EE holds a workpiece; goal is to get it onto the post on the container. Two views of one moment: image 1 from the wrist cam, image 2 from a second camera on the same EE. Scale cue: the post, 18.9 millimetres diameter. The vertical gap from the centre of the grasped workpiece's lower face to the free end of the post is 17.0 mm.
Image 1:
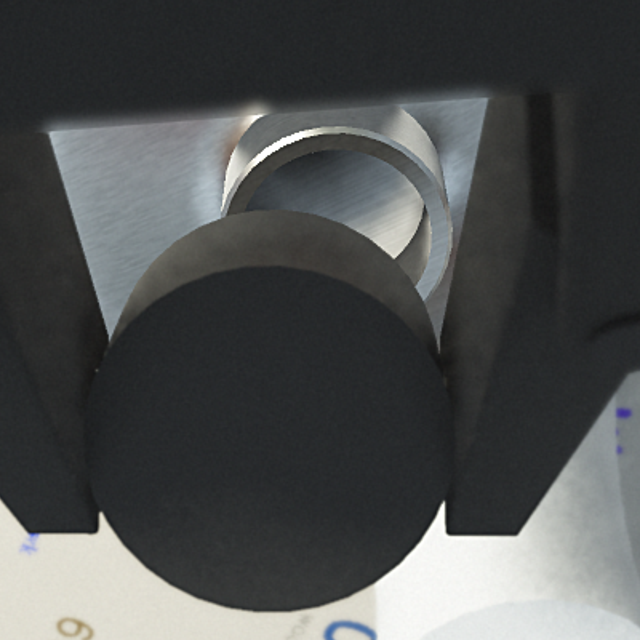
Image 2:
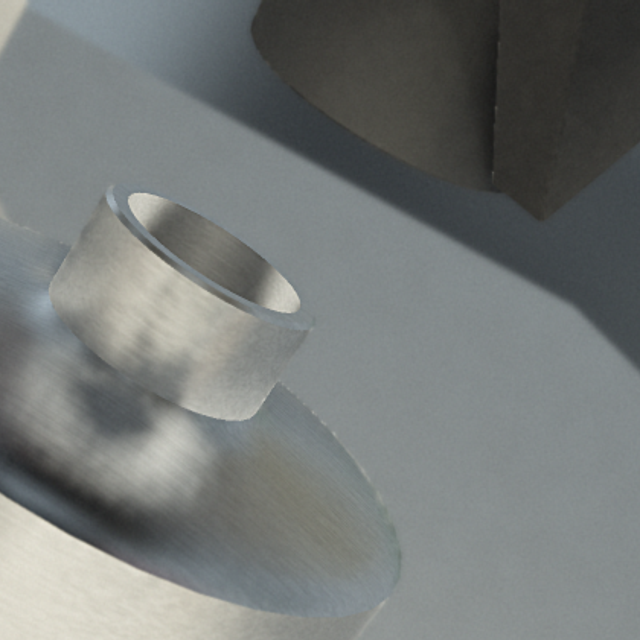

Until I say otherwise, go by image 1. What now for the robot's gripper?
Swing the workpiece's tail end 11 degrees away from the viewer, pivoting on its leading end. Shift the workpiece 4 mm to the right and 2 mm toward the viewer. Then slide it straight on.

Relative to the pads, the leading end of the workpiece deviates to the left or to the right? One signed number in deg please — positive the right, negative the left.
0
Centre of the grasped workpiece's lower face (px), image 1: x=275, y=370
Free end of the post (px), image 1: x=335, y=241
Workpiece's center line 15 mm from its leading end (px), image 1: x=268, y=446
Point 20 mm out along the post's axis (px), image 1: x=338, y=363
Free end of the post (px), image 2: x=216, y=252
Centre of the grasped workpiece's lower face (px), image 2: x=391, y=105
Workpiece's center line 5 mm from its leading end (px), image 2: x=423, y=45
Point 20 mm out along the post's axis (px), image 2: x=358, y=29
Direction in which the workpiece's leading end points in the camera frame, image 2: [-0.49, 0.73, 0.49]
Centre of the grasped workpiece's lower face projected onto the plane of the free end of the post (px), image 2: x=270, y=290
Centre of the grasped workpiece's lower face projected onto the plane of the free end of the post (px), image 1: x=279, y=267
